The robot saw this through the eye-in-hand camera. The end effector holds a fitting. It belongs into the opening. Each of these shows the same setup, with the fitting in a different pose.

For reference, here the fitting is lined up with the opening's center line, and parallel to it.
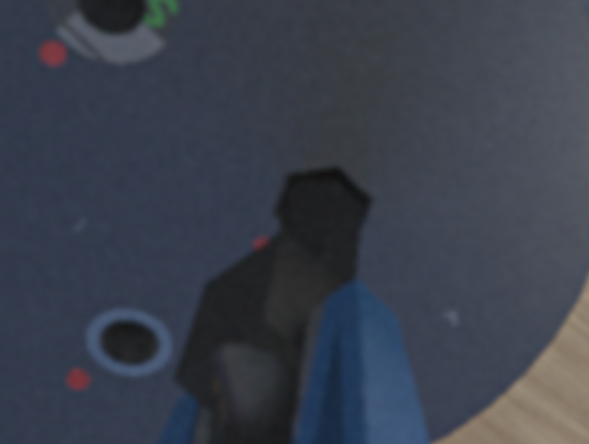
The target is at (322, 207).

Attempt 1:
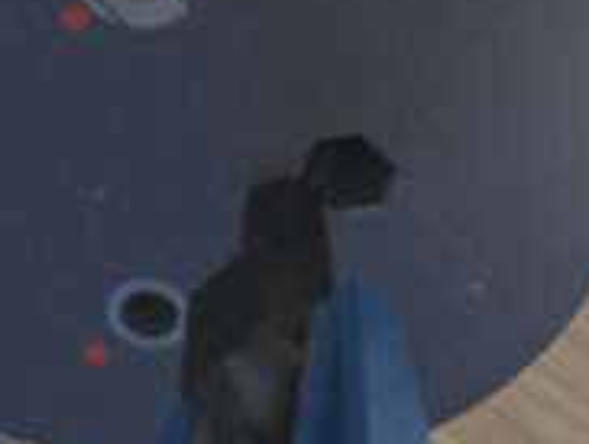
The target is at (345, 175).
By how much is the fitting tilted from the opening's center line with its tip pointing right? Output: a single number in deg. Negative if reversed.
-9
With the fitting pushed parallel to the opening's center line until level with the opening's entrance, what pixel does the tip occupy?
(282, 203)

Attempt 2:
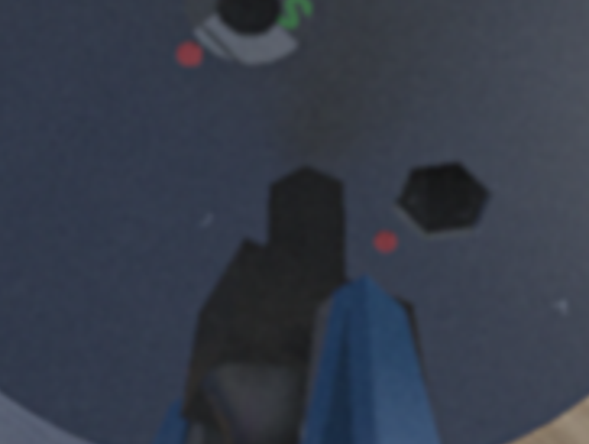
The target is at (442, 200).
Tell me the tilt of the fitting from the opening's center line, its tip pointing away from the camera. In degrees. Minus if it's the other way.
-2
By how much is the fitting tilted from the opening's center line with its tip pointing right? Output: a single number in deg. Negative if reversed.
-4
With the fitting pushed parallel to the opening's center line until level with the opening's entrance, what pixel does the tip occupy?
(311, 169)

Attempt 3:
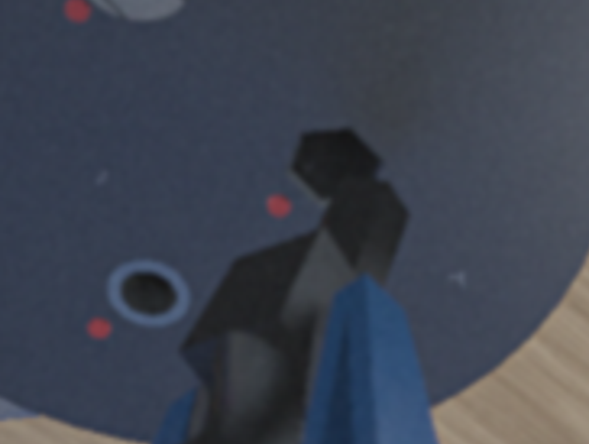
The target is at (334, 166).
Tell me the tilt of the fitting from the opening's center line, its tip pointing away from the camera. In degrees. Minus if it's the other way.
-2
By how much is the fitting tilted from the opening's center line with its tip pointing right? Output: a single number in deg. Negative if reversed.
7
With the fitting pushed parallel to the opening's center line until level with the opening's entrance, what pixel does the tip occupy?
(377, 164)

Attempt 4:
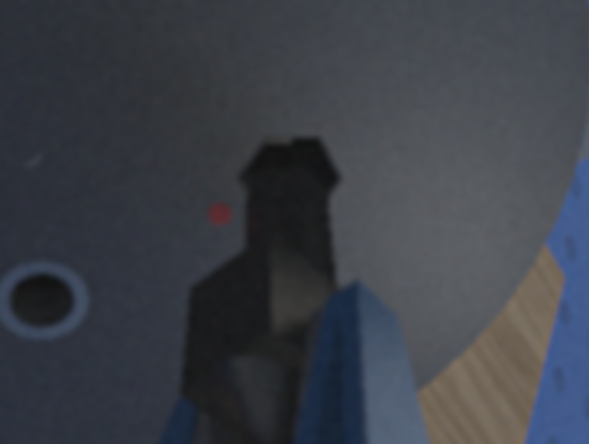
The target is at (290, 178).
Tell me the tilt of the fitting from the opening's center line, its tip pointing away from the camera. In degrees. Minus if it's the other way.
-9
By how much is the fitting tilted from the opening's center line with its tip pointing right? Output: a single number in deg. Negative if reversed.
8
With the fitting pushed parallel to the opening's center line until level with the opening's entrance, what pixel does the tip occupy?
(284, 191)

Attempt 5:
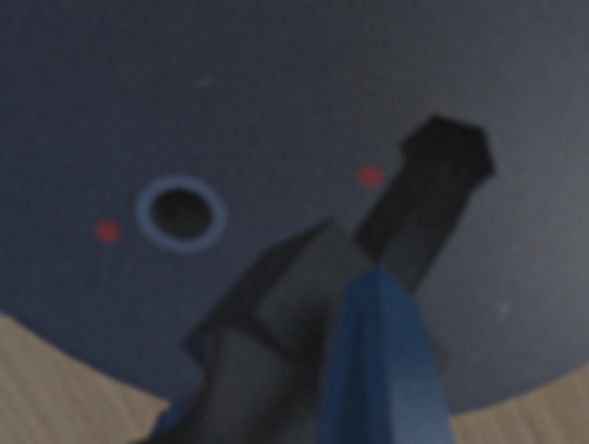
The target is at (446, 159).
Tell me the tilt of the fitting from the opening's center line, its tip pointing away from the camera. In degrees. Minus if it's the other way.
-10
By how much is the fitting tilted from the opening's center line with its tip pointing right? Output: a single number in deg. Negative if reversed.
21
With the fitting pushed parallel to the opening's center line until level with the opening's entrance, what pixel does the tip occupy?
(434, 175)

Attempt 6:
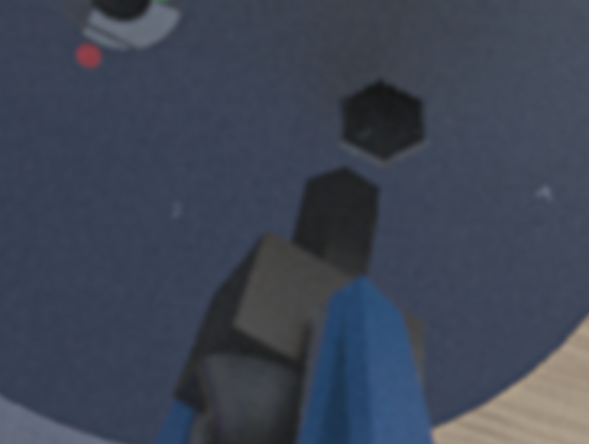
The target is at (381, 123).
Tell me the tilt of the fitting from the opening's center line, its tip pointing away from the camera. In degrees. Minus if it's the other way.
-4
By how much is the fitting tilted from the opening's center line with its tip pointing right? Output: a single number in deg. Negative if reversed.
3
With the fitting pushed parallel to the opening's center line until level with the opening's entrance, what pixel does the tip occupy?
(349, 151)

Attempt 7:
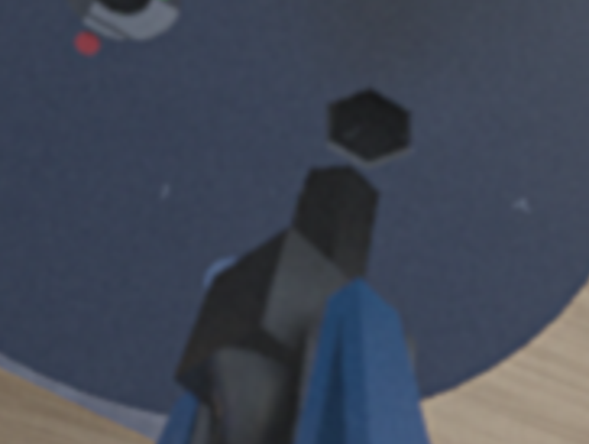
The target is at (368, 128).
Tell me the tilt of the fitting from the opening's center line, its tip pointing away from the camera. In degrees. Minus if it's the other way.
0
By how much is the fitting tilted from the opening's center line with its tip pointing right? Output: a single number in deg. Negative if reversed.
0
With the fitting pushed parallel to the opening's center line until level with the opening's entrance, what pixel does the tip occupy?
(353, 119)
